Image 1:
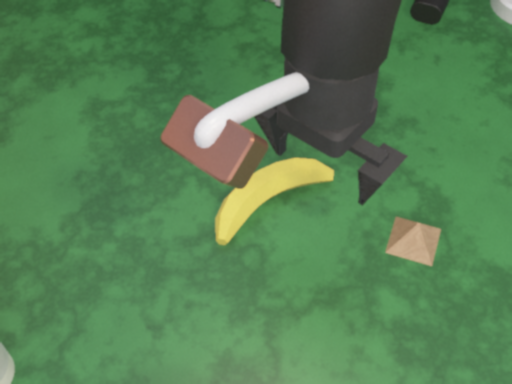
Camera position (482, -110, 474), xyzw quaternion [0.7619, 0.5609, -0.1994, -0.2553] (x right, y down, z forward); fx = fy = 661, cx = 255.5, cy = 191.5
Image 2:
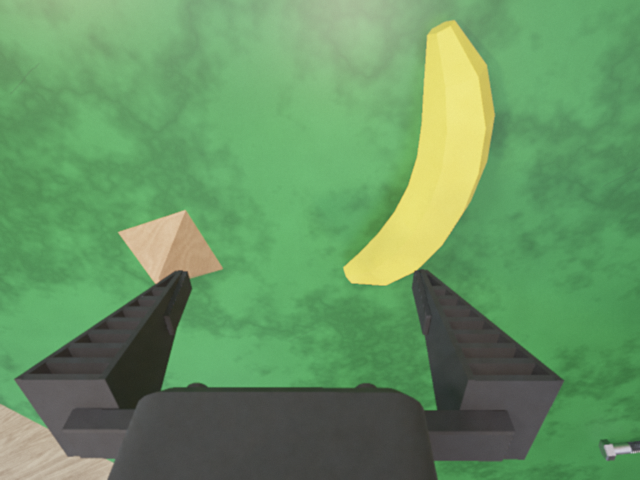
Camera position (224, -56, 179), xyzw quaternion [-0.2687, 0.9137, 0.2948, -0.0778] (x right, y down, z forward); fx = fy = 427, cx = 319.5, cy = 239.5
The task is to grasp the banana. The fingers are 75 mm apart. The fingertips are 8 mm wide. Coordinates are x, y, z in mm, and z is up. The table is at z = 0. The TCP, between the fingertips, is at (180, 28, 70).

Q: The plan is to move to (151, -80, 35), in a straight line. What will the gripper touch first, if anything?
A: Nothing

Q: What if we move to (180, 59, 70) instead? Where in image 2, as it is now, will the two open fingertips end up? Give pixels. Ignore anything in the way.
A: (159, 331) and (359, 330)

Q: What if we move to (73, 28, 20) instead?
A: (412, 303) and (561, 303)

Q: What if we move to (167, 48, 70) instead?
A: (203, 327) and (405, 327)

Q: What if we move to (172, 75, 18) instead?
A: (197, 278) and (347, 277)
